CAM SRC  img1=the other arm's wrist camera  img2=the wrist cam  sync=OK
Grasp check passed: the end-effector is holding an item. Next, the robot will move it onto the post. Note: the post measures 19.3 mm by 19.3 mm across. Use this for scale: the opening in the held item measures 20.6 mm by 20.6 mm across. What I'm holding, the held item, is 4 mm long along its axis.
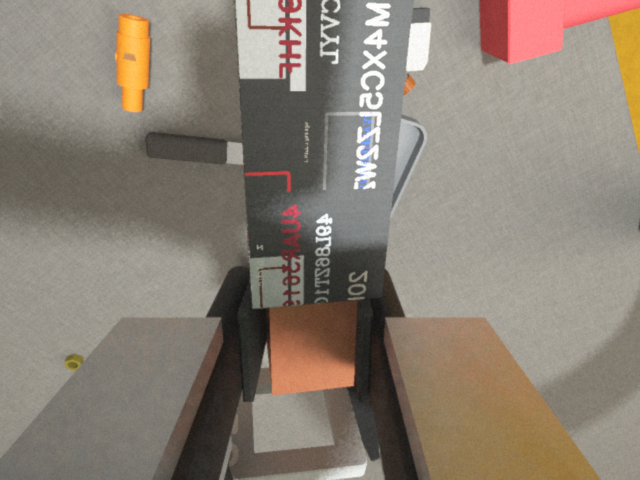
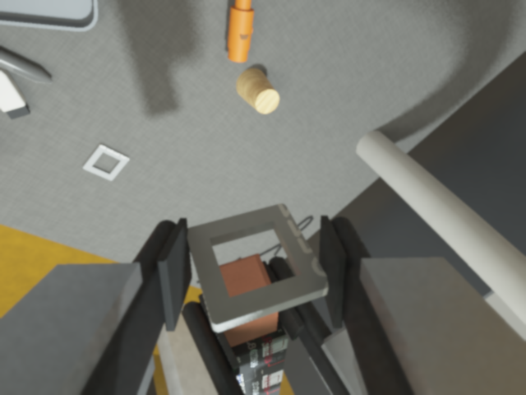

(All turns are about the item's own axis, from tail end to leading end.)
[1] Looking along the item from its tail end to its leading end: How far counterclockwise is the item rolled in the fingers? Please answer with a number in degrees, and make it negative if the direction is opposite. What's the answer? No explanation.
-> 19.9

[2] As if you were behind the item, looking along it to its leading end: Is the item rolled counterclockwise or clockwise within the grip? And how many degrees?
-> counterclockwise, 19.9°

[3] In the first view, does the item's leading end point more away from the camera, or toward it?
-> toward

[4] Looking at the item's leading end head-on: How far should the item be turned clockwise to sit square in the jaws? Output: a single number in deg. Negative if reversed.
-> -19.9
